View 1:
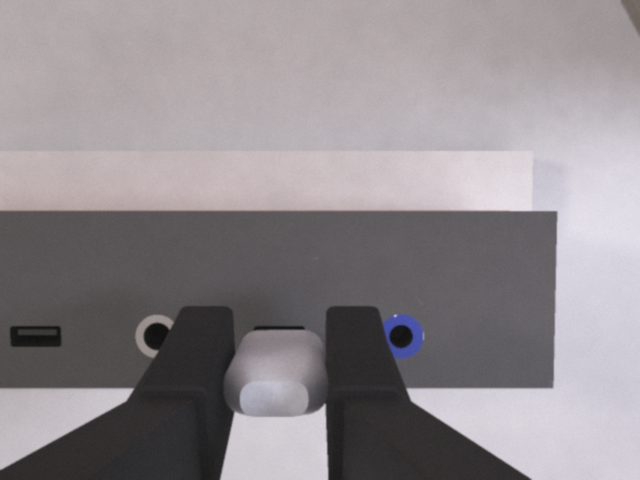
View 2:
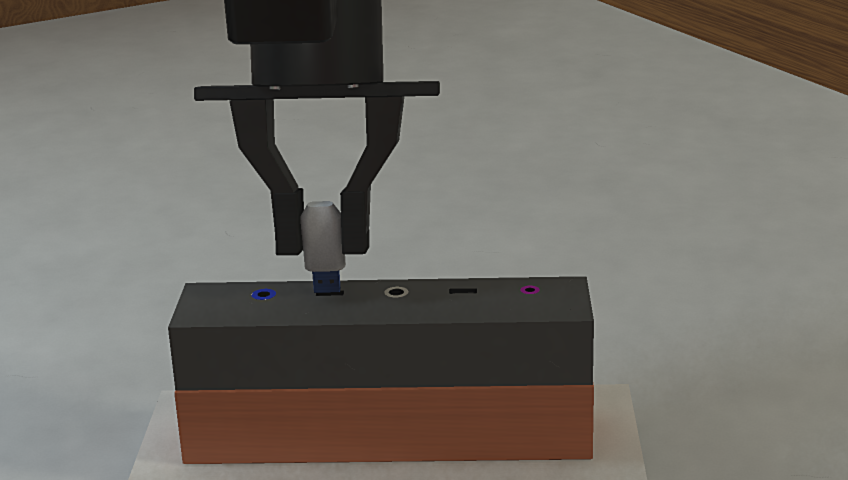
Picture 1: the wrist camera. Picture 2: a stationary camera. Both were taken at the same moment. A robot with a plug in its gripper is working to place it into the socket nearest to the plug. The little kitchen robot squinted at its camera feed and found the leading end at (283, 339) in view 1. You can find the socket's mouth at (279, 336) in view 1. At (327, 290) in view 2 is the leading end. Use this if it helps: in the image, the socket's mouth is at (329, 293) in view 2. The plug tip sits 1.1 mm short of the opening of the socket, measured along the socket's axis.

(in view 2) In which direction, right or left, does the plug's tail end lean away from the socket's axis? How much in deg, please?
1.0° left
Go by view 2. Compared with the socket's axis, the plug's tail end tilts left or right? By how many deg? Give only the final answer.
1.0° left
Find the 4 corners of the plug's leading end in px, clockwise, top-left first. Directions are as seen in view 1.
(259, 330), (307, 329), (307, 347), (259, 348)
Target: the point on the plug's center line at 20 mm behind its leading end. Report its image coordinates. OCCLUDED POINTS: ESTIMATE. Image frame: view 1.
(280, 361)
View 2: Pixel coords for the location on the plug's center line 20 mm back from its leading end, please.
(324, 251)
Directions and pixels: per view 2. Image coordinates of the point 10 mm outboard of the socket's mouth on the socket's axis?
(328, 273)
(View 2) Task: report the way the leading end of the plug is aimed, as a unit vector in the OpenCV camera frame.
[0.05, 0.91, 0.42]
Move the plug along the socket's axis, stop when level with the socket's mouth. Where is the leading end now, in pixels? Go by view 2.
(327, 292)
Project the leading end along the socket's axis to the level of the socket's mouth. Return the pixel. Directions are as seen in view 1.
(283, 338)
